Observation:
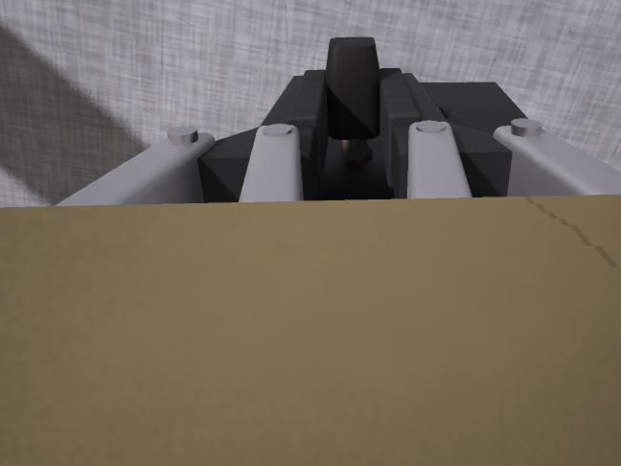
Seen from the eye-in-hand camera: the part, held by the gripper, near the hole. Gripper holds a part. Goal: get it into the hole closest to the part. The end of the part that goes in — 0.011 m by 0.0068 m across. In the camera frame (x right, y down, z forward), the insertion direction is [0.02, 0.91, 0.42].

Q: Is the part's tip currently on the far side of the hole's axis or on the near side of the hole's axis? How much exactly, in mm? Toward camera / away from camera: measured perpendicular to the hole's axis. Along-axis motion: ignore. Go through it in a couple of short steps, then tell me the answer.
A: Tip at (354, 151), hole at (359, 153)
Gap along the axis ≈ 1.4 mm
Pushed straight in, it lands at (354, 156)
Its miss has a component of 3.0 px to the near side
Scale that way ≈ 1.61 px/mm
Offset = 3.0 / 1.61 = 1.9 mm
Answer: near side, 1.9 mm
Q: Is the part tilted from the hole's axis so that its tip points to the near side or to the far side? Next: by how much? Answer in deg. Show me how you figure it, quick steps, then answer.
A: Tip at (354, 151)
20 mm back along its center line: (352, 77)
If it were straight, that would be at (353, 77)
The difference has a component of 0.6 px to the far side
At about 1.11 px/mm, that's 0.6 / 1.11 = 0.5 mm
Its rear end leans asin(0.5 / 20) = 1° that way, so its tip points to the near side
Answer: near side, 1°
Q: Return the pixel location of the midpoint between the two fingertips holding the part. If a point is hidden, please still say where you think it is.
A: (353, 97)
